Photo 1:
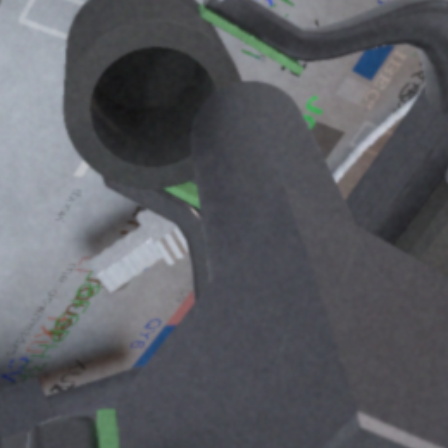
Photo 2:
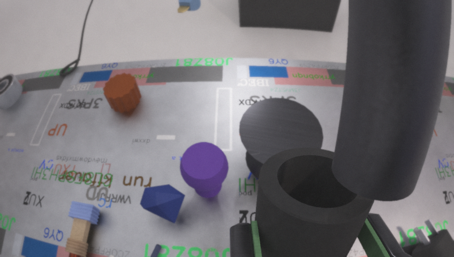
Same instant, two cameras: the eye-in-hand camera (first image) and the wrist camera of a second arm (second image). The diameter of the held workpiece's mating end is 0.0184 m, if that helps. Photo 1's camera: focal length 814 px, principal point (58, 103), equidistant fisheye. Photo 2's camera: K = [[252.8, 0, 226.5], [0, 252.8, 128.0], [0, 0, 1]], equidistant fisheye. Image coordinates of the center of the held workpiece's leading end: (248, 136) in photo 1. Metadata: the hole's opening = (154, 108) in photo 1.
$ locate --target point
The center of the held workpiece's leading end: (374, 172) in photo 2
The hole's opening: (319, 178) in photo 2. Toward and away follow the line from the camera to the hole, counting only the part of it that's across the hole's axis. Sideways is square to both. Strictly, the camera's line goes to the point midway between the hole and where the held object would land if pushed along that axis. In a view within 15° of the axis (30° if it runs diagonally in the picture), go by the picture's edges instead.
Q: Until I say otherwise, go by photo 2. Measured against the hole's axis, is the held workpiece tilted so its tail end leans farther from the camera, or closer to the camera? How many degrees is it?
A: 2° farther
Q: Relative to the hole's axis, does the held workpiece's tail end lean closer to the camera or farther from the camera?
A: Farther
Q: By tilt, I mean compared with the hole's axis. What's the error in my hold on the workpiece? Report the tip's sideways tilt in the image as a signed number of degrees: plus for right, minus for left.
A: 3°
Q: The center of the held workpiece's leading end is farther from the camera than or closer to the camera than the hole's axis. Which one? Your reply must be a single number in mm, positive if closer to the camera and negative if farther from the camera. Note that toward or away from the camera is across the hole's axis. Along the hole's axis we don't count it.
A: 7.2
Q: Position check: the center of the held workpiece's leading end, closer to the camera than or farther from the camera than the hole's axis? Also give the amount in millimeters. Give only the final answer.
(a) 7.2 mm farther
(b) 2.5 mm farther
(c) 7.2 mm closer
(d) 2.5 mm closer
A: c
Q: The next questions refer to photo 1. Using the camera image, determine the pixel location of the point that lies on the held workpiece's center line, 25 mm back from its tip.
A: (271, 211)
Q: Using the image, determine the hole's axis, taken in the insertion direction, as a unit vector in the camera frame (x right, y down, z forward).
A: [0.02, -0.36, 0.93]
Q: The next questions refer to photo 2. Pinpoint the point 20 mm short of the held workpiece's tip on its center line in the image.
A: (395, 73)
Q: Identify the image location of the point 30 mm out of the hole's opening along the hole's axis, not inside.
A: (341, 58)
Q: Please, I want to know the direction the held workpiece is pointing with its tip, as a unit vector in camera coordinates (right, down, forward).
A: [0.02, 0.92, 0.40]
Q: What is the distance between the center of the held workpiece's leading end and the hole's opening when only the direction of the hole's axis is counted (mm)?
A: 10.4
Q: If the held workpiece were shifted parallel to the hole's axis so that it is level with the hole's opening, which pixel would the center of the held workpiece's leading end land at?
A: (359, 210)
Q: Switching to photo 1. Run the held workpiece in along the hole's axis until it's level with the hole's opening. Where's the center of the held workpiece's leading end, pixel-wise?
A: (236, 111)
